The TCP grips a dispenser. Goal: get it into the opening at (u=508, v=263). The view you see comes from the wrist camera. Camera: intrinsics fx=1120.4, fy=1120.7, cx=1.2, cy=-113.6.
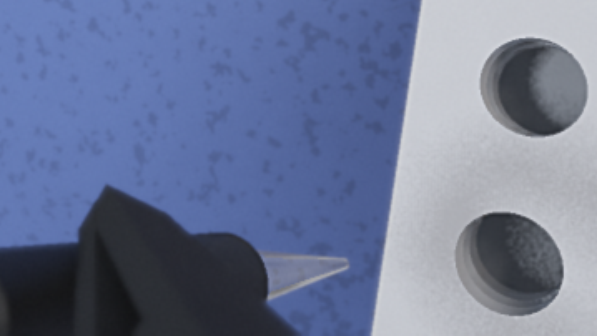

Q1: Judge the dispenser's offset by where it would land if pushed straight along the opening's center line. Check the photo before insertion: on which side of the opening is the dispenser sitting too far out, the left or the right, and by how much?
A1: The left, 12.8 mm
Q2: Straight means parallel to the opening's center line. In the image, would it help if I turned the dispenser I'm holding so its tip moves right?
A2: No
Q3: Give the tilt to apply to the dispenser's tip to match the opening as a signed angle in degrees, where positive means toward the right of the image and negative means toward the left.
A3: -9°
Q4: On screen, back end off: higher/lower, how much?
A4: Higher, 2°
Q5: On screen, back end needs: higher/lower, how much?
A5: Lower, 2°
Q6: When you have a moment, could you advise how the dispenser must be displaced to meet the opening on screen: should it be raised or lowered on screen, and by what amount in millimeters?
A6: Lowered, 2.9 mm
